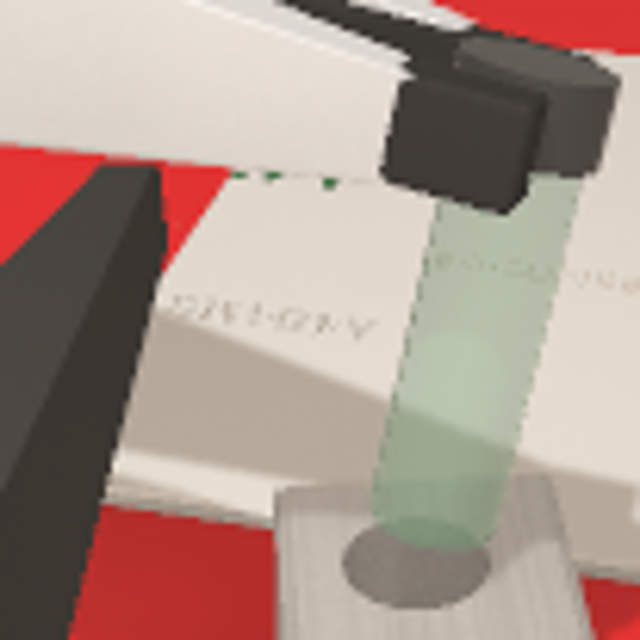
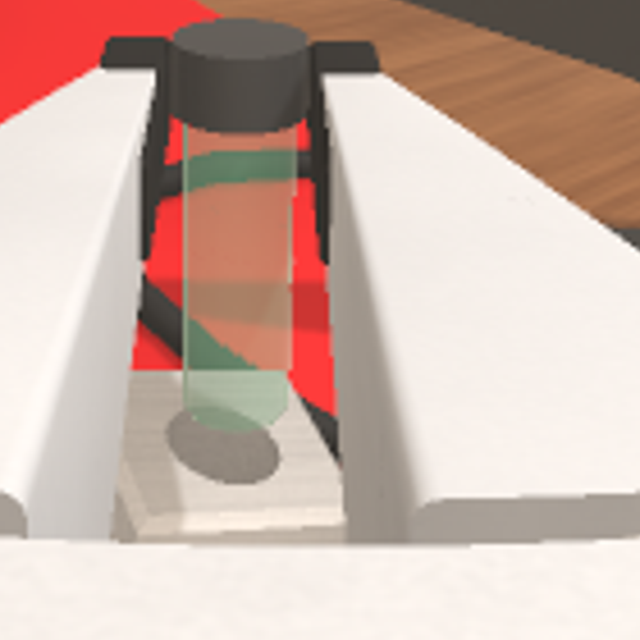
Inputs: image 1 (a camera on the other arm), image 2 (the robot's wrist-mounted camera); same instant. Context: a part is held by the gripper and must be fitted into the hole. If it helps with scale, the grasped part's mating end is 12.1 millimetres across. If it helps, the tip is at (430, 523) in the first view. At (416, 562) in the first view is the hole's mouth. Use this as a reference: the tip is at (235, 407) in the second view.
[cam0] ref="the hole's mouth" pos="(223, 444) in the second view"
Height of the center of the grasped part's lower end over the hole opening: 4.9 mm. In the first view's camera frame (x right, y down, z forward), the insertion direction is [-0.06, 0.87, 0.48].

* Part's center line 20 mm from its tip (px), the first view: (477, 326)
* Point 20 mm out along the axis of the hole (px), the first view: (421, 387)
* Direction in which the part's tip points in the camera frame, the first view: [-0.23, 0.94, 0.25]
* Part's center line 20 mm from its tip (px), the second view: (237, 253)
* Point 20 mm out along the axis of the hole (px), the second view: (271, 312)
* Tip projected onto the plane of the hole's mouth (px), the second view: (224, 438)
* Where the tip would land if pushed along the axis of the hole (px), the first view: (429, 565)

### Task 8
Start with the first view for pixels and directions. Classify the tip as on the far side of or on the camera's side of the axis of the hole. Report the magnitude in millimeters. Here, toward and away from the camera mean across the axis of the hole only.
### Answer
0 mm

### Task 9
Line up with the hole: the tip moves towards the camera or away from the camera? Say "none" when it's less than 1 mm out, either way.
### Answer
none

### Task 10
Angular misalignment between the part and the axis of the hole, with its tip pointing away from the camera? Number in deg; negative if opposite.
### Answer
-13.1

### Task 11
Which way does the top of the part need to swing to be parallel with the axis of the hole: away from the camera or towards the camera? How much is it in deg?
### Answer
13.1° towards

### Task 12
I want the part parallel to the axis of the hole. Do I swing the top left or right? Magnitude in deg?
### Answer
10.7° left

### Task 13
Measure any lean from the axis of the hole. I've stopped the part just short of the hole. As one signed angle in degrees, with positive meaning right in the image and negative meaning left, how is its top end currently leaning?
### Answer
10.7°

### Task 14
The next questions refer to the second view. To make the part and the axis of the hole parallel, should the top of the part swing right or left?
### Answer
Right

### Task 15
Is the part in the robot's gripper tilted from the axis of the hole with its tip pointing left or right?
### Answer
Right
